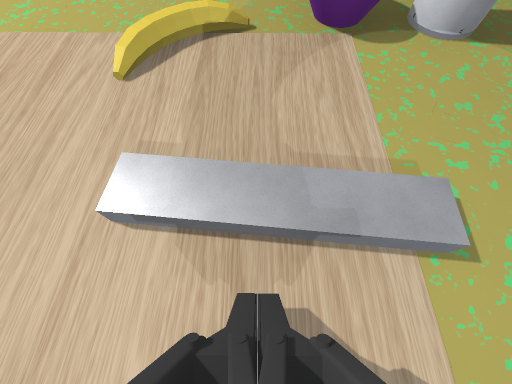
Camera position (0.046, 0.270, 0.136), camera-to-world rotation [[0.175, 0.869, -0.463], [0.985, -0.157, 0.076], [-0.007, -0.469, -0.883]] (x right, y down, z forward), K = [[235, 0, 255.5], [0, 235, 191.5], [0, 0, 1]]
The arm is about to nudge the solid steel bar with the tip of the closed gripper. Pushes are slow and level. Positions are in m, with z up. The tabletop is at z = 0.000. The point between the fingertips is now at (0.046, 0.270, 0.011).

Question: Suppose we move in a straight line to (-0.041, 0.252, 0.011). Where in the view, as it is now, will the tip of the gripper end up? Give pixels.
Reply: (204, 169)

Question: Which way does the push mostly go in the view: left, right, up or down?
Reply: up

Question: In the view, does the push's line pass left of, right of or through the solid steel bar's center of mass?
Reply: Left of it

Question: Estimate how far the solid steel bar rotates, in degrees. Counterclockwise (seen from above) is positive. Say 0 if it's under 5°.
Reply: -23

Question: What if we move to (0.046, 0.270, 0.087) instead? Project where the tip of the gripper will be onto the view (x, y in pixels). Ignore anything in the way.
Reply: (257, 314)

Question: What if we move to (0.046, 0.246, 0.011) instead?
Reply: (206, 325)

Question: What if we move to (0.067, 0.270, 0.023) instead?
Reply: (267, 377)

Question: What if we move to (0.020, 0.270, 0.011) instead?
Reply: (248, 260)
